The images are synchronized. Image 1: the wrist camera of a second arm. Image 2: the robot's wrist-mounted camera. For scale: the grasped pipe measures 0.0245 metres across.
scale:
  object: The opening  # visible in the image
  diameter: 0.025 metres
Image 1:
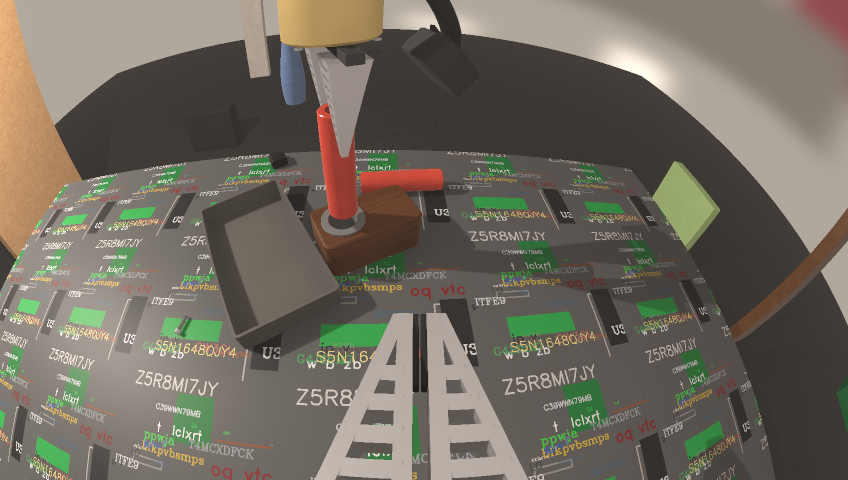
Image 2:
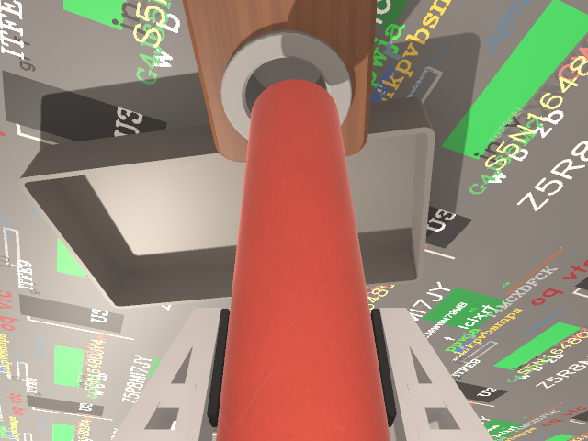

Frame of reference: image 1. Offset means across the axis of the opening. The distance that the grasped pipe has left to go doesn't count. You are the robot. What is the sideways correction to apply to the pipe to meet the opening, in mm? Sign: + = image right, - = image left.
-1.2 mm
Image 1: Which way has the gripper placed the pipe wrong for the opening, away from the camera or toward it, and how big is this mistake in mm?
Toward the camera, 2.3 mm.
